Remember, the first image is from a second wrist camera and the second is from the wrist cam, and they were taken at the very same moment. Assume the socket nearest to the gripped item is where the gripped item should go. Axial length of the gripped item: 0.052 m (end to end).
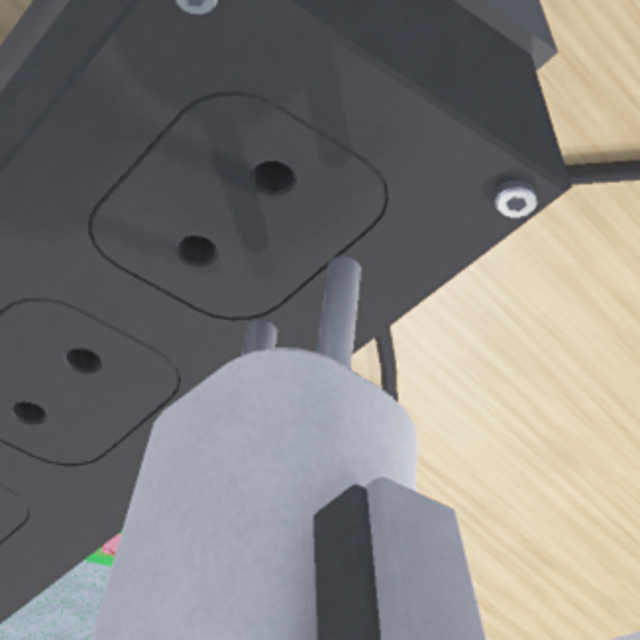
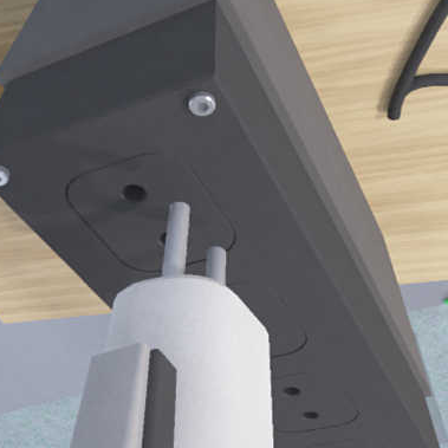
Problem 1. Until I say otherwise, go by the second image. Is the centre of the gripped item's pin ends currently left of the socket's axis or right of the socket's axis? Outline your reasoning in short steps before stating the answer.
Tip at [198, 228], socket at [152, 217]
Gap along the axis ≈ 6.9 mm
Pushed straight in, it lands at [199, 204]
Its miss has a component of 45.6 px right
Scale that way ≈ 4.15 px/mm
Offset = 45.6 / 4.15 = 11.0 mm
Final answer: Right
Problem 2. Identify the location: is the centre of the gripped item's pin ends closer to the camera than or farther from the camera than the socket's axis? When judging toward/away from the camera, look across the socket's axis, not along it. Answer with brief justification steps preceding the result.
The second image: tip at [198, 228], socket at [152, 217]
The first image: tip at [302, 296], socket at [233, 216]
Let g be the gap along the axis, d the offset away from the second image's camera, and s the offset to the right in the second image
s ≈ 11.0 mm
In the second image it looks 1.3 mm out along the axis: 0.8 g + 0.6 d - 0.03 s = 1.3
In the first image it looks 11.1 mm across the axis (right is positive): -0.85 d + 0.52 s = 11.1
Solving: g = 6.8 mm, d = -6.3 mm
Final answer: Closer
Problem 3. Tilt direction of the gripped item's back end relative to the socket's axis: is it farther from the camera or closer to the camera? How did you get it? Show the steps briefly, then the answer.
Tip at [198, 228]
30 mm back along its center line: [189, 380]
If it were straight, that would be at [193, 373]
The difference has a component of 7.5 px farther from the camera
At about 2.73 px/mm, that's 7.5 / 2.73 = 2.7 mm
Its back end leans asin(2.7 / 30) = 5° that way, so its tip points closer to the camera
Final answer: Farther
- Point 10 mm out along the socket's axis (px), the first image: [224, 273]
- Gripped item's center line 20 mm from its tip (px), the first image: [279, 438]
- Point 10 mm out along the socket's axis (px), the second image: [148, 255]
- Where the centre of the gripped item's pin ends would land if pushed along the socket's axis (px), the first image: [304, 257]
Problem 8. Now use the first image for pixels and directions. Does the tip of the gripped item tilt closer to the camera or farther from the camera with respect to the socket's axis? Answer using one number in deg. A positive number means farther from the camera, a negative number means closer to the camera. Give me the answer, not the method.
-1
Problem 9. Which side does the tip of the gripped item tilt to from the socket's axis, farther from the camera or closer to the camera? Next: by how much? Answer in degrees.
1° closer
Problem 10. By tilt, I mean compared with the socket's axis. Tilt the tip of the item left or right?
Left
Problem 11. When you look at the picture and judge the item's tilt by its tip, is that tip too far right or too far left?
The tip is too far right.
